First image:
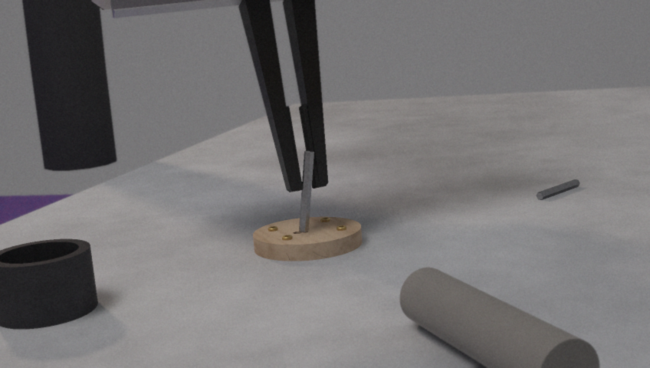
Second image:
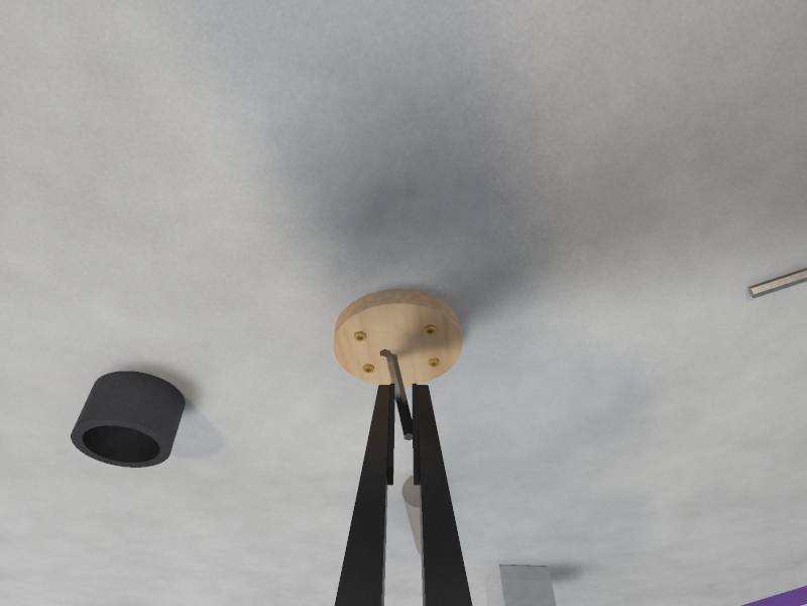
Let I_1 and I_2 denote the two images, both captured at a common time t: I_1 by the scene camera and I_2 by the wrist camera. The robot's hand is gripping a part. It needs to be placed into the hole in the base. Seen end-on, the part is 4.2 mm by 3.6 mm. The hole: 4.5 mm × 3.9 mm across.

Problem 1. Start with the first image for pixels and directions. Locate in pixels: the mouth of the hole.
[297, 232]
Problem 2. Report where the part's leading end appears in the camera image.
[303, 231]
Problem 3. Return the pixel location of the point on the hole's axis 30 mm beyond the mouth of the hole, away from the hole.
[291, 161]
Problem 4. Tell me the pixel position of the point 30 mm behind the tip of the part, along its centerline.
[308, 159]
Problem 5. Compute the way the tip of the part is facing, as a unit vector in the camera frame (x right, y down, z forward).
[-0.07, 0.99, 0.12]
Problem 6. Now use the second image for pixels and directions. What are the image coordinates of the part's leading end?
[391, 357]
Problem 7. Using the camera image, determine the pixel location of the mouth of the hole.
[385, 353]
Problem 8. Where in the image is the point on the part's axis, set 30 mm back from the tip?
[407, 427]
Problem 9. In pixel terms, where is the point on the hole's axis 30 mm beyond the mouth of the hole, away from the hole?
[385, 426]
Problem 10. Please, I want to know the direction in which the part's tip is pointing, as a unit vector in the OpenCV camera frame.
[-0.19, -0.68, 0.71]
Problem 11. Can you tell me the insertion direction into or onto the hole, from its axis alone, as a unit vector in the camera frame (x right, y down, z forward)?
[-0.03, -0.71, 0.70]
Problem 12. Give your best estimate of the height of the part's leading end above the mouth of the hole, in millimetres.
0.4 mm
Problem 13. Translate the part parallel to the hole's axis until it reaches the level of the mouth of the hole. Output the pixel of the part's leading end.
[391, 356]
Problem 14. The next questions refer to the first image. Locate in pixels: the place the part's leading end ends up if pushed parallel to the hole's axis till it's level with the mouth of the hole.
[303, 232]
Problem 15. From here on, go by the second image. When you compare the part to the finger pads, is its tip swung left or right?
Left
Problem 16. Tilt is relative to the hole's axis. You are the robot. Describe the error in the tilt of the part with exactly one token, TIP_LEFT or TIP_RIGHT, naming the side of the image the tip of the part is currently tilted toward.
TIP_LEFT
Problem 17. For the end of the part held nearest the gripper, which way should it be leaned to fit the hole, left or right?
left
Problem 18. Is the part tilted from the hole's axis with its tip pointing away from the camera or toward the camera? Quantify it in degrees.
Away, 2°
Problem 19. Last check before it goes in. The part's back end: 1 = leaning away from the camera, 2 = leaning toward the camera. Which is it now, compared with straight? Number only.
2
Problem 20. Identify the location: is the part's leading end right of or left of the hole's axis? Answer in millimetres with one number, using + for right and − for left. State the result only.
2.1
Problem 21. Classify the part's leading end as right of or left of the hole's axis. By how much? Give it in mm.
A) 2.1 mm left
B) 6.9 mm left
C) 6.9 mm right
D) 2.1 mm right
D
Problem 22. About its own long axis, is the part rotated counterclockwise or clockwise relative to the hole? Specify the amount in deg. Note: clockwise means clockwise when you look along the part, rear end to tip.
Can't tell exactly from this view: probably between 32° clockwise and 0°. I'd look again from closer, or from another side.
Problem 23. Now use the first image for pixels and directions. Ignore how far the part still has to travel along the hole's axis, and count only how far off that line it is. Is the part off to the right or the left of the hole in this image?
The right
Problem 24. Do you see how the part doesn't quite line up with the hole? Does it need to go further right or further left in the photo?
It needs to go further left.
